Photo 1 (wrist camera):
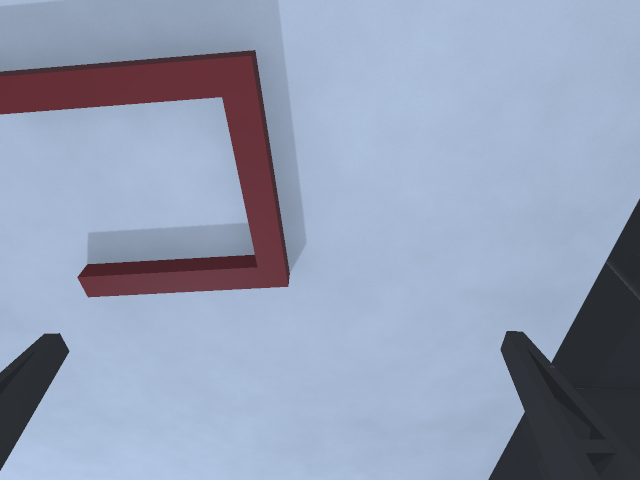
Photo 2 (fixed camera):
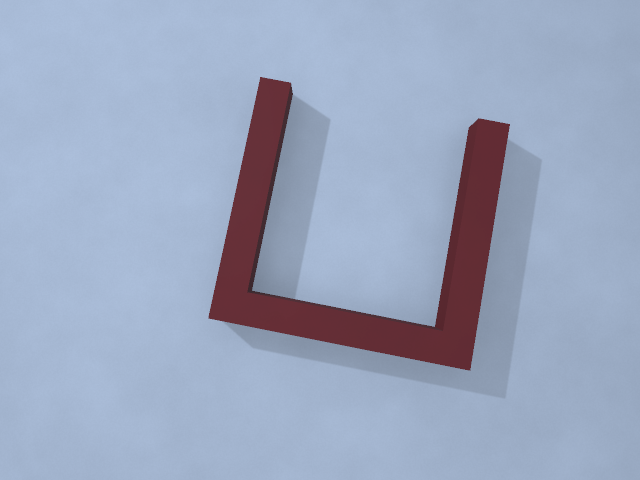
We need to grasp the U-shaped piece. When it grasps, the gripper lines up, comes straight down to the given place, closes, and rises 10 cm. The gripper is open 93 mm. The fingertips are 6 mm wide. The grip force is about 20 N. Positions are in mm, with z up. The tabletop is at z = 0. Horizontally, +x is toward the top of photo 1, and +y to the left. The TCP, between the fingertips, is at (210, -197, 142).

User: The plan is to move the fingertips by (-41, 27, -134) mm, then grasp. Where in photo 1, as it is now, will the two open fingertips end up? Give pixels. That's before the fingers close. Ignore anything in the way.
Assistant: (170, 200) and (344, 198)

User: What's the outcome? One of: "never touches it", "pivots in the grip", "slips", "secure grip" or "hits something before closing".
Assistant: secure grip
